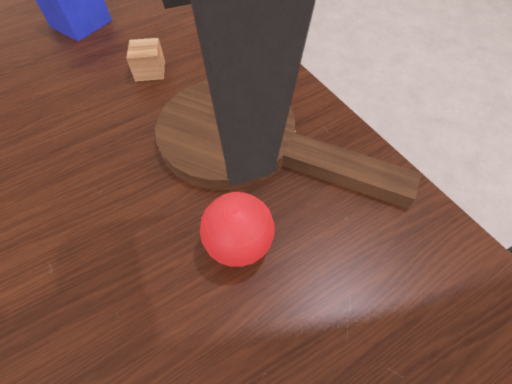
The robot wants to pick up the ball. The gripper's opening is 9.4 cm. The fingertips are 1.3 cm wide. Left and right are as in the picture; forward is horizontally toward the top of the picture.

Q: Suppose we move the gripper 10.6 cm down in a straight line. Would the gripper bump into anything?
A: No.
